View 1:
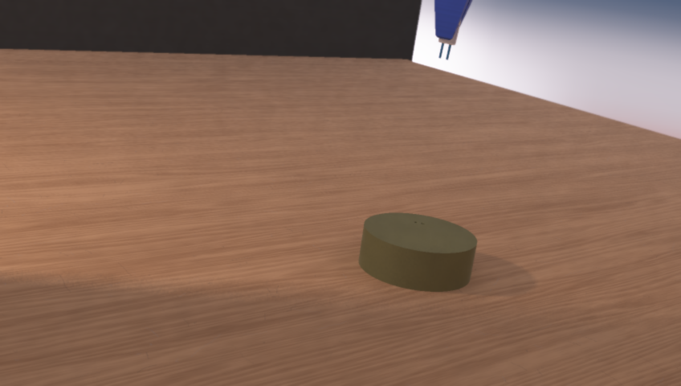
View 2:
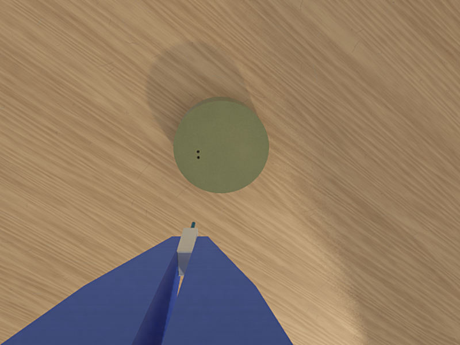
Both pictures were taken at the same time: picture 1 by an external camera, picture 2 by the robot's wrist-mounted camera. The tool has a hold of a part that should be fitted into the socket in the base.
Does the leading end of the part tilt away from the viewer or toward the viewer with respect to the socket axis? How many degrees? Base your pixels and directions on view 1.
Toward, 3 degrees

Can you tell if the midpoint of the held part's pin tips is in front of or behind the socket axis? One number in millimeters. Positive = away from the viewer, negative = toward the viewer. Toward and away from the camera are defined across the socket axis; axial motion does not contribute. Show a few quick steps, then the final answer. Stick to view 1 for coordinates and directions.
View 1: leading end at (443, 59), socket at (419, 222)
View 2: leading end at (193, 228), socket at (198, 154)
Let g be the gap along the axis, d the offset away from view 1's camera, and s the offset to the right in view 1
s ≈ -1.7 mm
In view 1 it looks 78.7 mm out along the axis: 0.95 g + 0.3 d = 78.7
In view 2 it looks 1.8 mm across the axis (right is positive): -0.96 d - 0.28 s = 1.8
Solving: g = 83.3 mm, d = -1.4 mm
Answer: -1.4

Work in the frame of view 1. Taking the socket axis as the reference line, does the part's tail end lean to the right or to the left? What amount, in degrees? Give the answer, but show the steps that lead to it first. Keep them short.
Leading end at (443, 59)
10 mm back along its center line: (447, 38)
If it were straight, that would be at (446, 38)
The difference has a component of 1.1 px to the right
At about 2.12 px/mm, that's 1.1 / 2.12 = 0.5 mm
Its tail end leans asin(0.5 / 10) = 3° that way, so its leading end points to the left
Answer: Right, 3 degrees
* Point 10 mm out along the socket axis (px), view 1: (422, 204)
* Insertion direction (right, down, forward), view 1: [-0.13, 0.95, 0.29]
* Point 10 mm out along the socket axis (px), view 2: (197, 159)
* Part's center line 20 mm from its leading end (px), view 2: (186, 260)
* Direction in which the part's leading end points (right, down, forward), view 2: [0.00, -0.30, 0.96]
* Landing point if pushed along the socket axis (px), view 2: (201, 157)
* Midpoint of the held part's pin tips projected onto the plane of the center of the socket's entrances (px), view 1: (415, 223)
